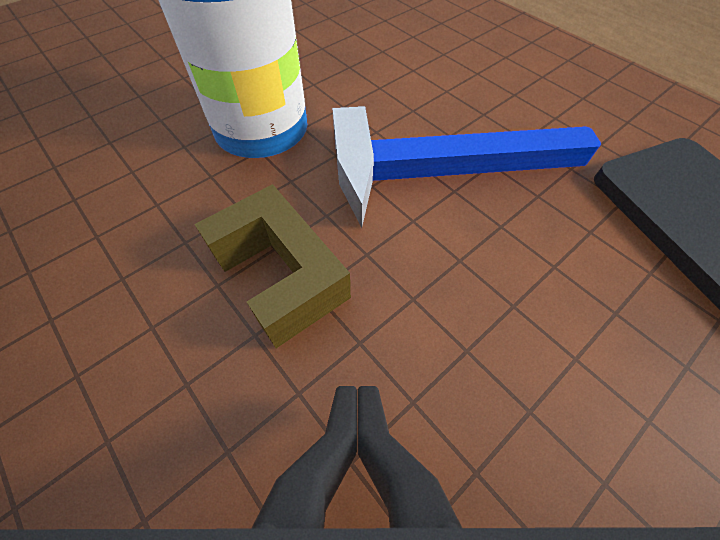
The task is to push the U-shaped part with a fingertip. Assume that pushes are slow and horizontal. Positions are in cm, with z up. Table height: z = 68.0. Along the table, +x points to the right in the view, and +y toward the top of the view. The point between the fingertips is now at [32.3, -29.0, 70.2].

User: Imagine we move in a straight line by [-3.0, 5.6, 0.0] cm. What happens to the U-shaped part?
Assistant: It slides along with almost no turn.

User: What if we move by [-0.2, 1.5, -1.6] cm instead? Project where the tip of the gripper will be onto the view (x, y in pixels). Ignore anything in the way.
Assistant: [353, 370]

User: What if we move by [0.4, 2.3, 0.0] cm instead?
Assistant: [365, 343]
